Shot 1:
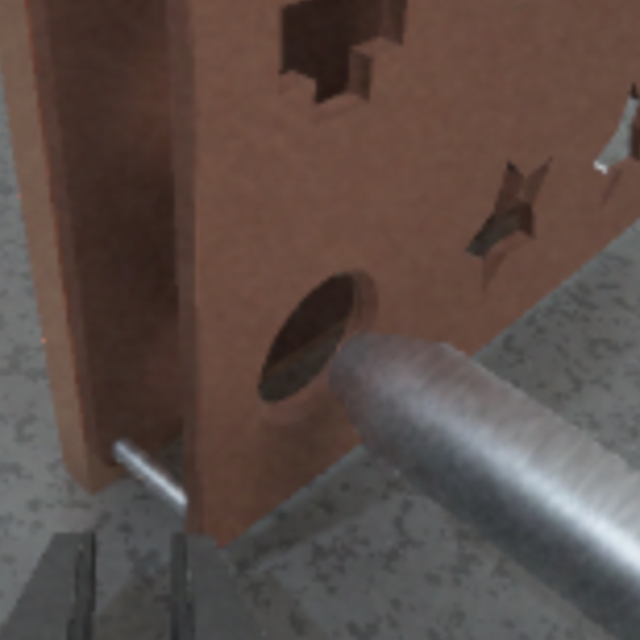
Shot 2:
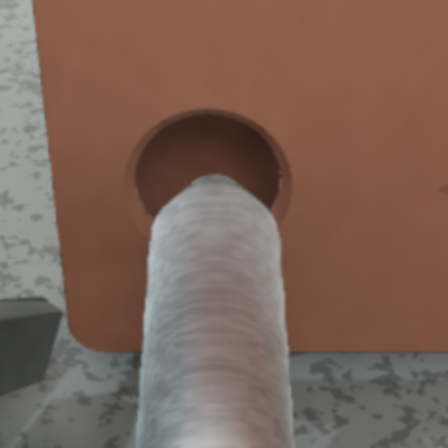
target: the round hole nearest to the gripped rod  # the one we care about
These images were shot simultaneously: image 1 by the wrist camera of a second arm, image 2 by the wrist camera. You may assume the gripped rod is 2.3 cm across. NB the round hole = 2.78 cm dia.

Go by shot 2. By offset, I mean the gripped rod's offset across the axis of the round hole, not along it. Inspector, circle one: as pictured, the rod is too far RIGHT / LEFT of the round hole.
Right
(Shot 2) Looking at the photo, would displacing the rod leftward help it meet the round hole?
Yes
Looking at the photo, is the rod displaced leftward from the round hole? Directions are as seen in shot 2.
No
